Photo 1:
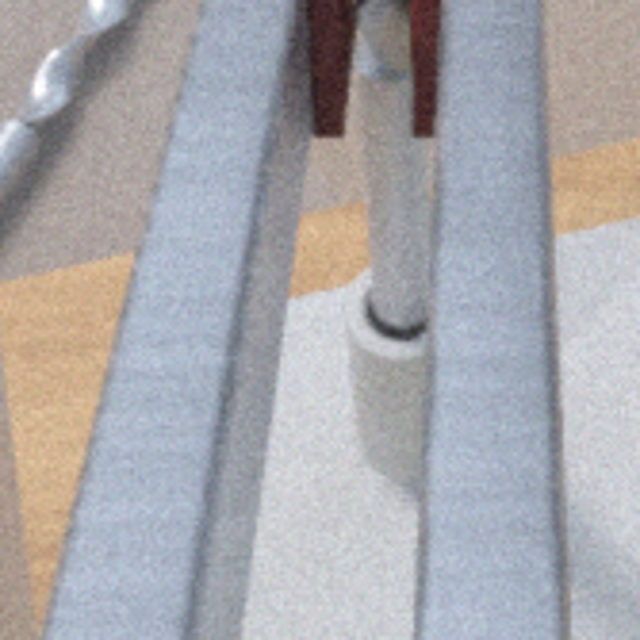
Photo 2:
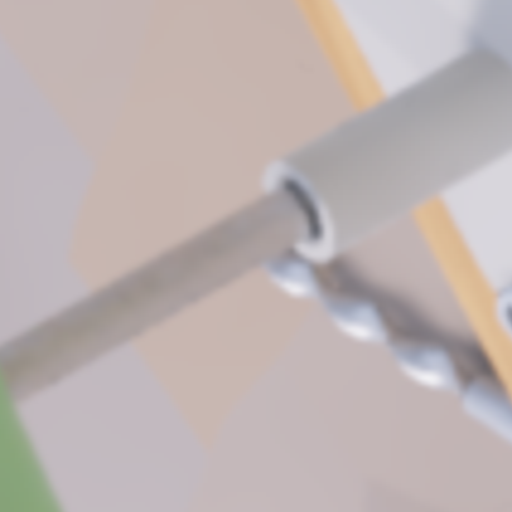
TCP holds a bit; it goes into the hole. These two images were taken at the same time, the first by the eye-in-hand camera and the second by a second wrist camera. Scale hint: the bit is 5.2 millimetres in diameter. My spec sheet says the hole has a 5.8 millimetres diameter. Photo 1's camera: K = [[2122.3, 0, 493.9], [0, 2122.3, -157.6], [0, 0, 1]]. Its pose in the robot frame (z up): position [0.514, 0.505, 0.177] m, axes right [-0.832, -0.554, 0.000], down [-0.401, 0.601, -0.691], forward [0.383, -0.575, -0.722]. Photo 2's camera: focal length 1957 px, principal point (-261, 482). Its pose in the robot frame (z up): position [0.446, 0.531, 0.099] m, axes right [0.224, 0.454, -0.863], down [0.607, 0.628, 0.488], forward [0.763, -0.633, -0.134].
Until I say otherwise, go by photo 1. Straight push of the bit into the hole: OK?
Yes. It's lined up and straight, so guide it straight in.
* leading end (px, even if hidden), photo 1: (404, 303)
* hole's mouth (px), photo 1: (402, 307)
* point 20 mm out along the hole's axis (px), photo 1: (394, 167)
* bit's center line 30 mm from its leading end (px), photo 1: (391, 83)
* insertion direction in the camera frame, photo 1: [0.00, 0.69, 0.72]
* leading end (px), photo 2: (294, 211)
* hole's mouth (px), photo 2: (298, 212)
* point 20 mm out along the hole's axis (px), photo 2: (106, 322)
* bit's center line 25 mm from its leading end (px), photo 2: (53, 349)
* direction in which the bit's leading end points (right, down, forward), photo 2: [0.86, -0.49, 0.13]
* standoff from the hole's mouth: 0.2 mm
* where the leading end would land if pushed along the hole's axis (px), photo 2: (296, 210)
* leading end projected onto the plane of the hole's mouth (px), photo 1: (404, 304)
